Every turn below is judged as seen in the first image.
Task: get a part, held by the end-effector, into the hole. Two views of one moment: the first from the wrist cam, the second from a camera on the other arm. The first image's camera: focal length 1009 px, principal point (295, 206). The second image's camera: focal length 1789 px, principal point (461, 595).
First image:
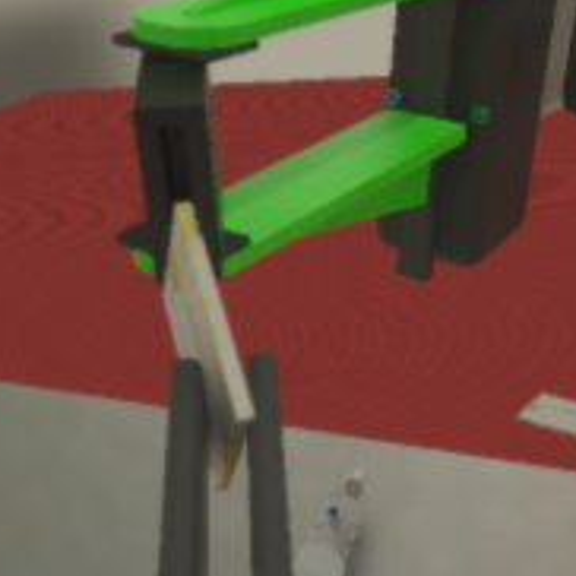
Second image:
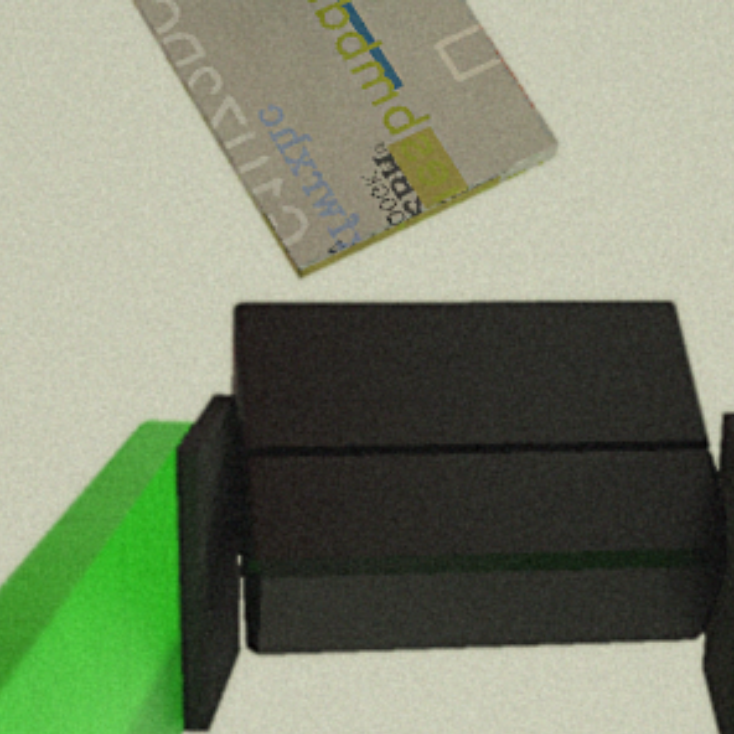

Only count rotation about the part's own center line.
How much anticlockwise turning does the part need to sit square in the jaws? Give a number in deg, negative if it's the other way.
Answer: 11
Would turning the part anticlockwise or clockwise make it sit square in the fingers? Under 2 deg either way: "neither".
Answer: anticlockwise
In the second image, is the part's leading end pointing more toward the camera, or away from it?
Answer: toward
